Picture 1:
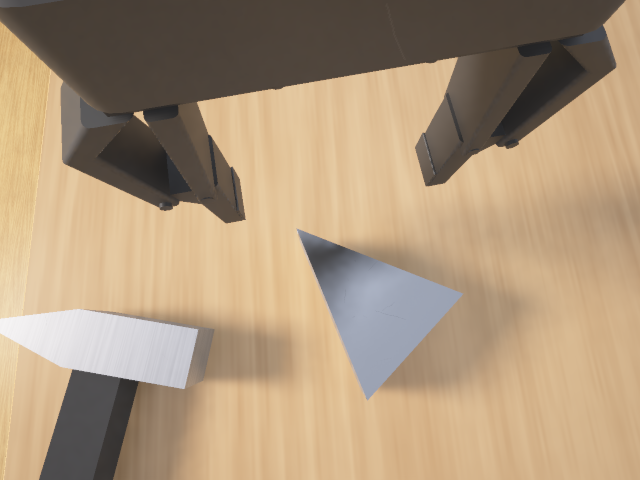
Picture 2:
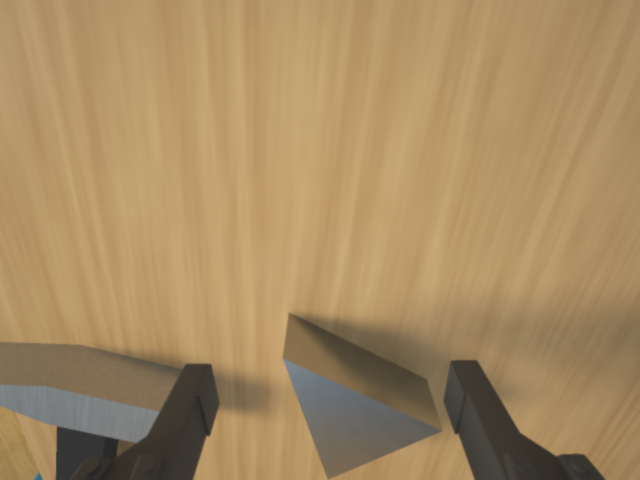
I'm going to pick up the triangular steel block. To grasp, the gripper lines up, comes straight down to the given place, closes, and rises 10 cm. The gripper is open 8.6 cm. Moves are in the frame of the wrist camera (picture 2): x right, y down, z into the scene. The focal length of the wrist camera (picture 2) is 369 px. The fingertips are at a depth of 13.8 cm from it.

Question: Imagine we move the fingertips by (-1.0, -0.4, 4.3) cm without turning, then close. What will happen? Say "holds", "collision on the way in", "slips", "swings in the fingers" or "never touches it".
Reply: slips

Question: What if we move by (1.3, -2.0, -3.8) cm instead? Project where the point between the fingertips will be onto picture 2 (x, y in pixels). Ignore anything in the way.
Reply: (381, 364)

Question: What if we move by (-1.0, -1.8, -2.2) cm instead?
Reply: (298, 351)

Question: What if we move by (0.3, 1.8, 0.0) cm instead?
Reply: (337, 429)
